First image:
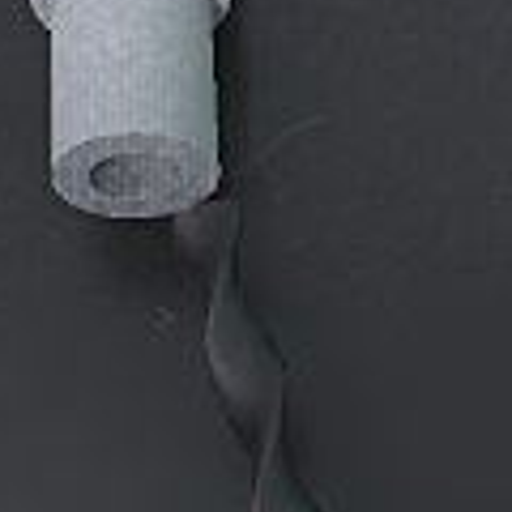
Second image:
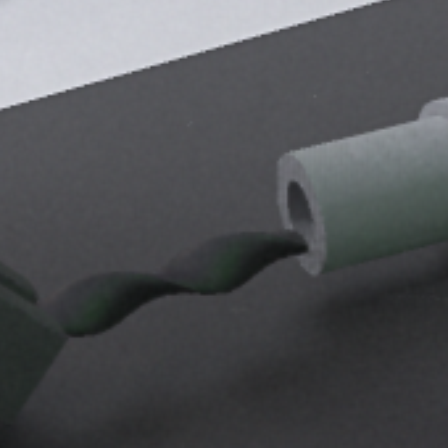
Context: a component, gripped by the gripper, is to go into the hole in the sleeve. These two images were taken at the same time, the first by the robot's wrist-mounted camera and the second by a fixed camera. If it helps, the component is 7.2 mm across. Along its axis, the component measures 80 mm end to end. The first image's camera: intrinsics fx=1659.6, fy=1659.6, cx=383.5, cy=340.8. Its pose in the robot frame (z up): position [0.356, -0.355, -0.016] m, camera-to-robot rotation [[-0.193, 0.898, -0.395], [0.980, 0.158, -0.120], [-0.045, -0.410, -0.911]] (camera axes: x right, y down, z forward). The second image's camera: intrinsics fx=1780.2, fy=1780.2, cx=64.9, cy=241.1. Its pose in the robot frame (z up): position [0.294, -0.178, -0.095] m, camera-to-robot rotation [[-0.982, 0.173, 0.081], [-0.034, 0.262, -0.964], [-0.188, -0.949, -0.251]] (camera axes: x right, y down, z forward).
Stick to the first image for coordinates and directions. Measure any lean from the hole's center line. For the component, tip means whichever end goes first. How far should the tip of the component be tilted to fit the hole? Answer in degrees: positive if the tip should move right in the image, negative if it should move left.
+11°
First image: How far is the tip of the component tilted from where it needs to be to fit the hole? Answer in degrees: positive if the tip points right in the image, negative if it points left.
-11°
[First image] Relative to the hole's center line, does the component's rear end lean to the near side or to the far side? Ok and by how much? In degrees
2° to the near side
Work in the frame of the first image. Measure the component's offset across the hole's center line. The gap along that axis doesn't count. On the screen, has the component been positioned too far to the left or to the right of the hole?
It has been positioned too far to the right.
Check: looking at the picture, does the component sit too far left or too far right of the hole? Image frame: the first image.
Too far right
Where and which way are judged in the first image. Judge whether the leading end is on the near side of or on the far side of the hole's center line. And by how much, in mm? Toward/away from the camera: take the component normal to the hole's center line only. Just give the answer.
0.6 mm to the far side
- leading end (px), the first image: [204, 211]
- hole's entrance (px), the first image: [135, 177]
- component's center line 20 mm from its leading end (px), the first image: [253, 393]
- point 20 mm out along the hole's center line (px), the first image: [140, 365]
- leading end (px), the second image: [293, 242]
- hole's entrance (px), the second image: [300, 214]
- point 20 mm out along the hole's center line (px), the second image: [153, 251]
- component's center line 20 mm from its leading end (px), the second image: [153, 285]
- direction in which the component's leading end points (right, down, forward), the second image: [0.89, -0.26, 0.37]
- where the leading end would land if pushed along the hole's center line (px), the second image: [320, 235]
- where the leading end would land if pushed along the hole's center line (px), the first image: [202, 178]
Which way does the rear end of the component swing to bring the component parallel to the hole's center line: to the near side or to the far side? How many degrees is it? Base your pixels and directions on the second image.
11° to the far side
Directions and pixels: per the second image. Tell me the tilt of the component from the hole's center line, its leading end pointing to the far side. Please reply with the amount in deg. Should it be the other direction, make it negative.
11
